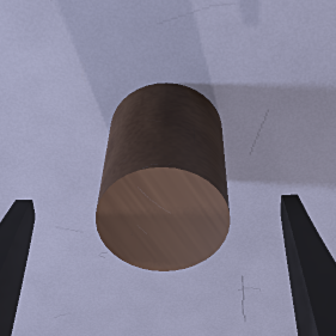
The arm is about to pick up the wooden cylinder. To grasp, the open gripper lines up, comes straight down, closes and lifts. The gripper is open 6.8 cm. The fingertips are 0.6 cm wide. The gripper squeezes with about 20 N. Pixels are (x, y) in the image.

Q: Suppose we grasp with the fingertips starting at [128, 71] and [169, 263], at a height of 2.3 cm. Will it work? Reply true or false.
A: true
